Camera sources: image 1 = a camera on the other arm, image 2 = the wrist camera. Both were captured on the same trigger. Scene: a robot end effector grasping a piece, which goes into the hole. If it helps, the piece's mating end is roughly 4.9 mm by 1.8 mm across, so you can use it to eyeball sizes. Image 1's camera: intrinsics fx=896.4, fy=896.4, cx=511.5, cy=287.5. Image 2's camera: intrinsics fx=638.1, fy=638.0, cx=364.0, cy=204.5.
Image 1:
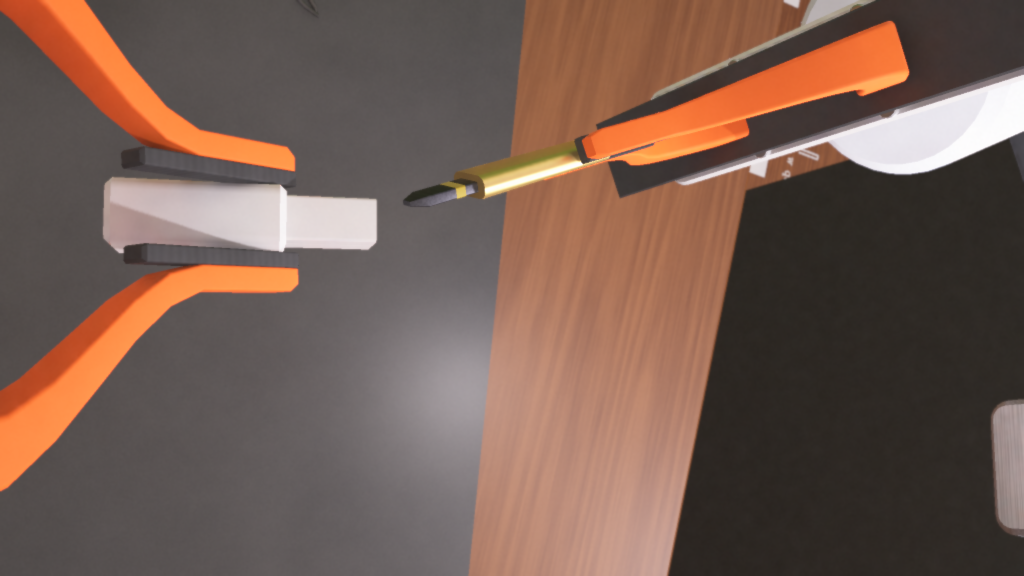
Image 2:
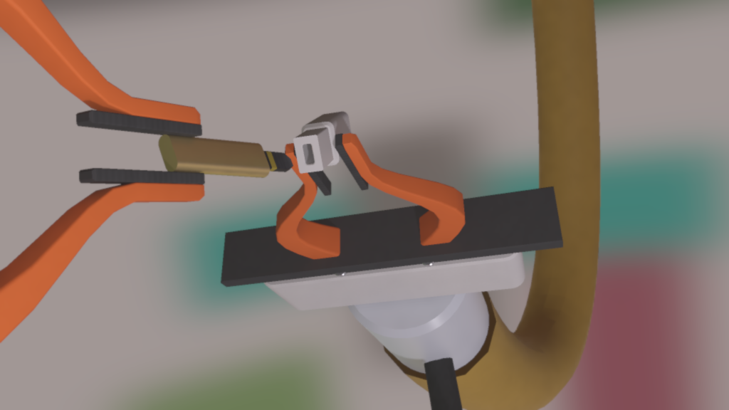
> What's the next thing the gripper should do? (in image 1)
Swing the piece's back end 16 degrees down in the image and 20 degrees towards the camera, pivoting on its leading end. Turn it 21 degrees clockwise, as seen from its back end. Shift the piece 4 mm down in the image. Then push it straight in.

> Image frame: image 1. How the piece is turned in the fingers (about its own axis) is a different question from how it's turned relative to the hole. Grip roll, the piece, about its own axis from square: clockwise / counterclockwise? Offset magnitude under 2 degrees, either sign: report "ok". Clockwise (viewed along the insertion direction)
Counterclockwise
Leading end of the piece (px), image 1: [406, 203]
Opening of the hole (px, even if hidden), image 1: [372, 224]
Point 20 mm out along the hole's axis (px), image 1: [495, 229]
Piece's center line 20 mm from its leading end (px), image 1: [505, 174]
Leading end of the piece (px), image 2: [290, 162]
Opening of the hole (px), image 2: [308, 154]
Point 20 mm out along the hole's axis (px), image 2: [287, 170]
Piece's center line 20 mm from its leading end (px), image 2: [238, 158]
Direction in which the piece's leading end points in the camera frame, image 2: [0.51, -0.01, 0.86]
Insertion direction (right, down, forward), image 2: [0.16, -0.27, 0.95]
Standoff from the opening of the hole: 5 mm
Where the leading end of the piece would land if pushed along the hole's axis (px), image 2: [296, 158]
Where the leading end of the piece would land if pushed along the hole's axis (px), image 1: [372, 202]

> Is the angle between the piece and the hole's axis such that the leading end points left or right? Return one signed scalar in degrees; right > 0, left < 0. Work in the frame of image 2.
+22

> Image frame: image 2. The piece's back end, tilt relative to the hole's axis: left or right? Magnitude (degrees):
22 degrees left

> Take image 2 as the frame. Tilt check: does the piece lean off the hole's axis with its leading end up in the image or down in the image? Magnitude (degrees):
13 degrees down

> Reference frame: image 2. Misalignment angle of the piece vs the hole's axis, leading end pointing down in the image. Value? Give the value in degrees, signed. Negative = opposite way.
+13
